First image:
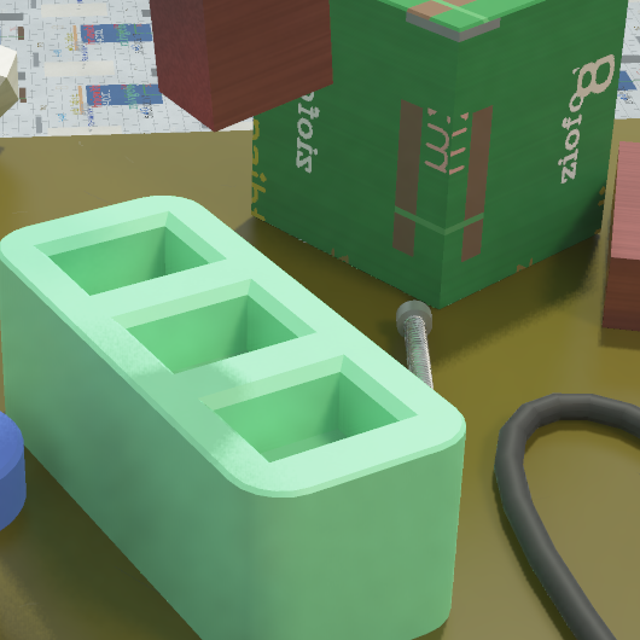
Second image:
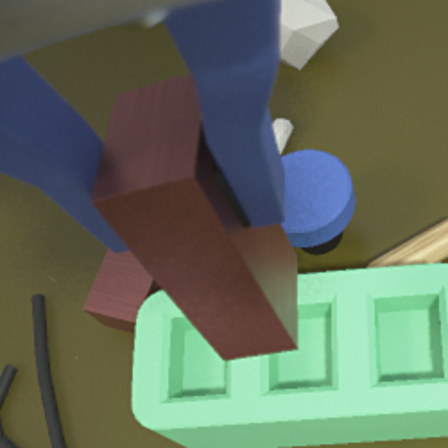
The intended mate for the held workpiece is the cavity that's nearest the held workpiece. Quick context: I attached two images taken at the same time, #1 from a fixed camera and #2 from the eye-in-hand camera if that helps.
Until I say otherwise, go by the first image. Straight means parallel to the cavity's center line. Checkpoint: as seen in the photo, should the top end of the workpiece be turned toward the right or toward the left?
right
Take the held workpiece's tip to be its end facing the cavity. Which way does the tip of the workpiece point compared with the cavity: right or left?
Right
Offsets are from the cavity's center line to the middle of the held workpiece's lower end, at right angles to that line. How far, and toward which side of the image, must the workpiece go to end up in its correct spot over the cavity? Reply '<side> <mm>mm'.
left 5.3mm
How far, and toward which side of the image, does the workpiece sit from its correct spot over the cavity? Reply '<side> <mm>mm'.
right 5.3mm
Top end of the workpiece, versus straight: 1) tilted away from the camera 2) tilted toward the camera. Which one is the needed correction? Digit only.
1
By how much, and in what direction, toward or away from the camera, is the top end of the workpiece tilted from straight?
6.4° toward the camera
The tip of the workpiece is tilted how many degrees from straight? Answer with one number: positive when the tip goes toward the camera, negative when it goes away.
-6.4°
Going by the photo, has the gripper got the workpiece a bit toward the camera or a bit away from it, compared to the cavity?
A bit away from the camera, 4.3 mm.
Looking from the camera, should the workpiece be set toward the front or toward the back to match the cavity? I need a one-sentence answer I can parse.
It should be set toward the front.
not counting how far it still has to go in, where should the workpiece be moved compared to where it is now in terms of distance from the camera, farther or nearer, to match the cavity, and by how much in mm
nearer, 4.3 mm
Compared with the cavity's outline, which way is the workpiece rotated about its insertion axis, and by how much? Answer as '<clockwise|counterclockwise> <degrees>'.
counterclockwise 2.9
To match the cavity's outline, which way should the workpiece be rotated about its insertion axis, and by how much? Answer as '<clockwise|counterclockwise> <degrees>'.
clockwise 2.9
